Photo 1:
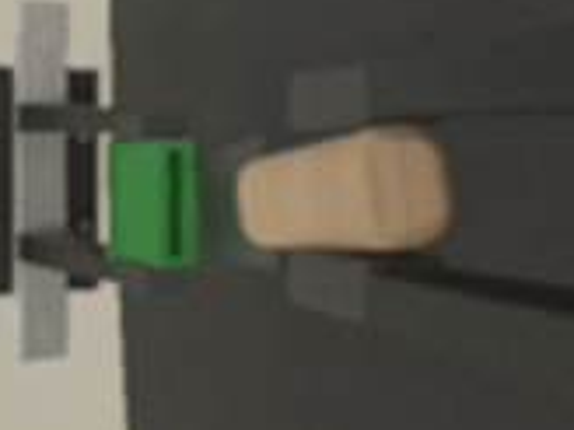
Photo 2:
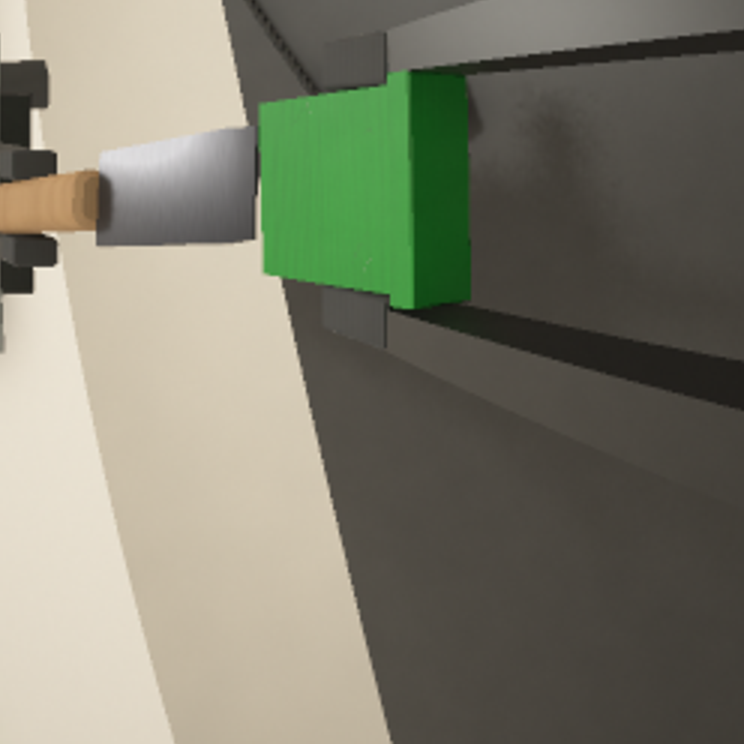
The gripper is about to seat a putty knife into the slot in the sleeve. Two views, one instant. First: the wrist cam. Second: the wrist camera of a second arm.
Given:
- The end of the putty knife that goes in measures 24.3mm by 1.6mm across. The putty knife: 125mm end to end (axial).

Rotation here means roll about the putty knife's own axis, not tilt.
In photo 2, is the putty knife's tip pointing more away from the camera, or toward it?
toward

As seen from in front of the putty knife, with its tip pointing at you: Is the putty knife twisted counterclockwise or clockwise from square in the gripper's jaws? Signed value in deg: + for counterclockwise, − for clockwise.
-7
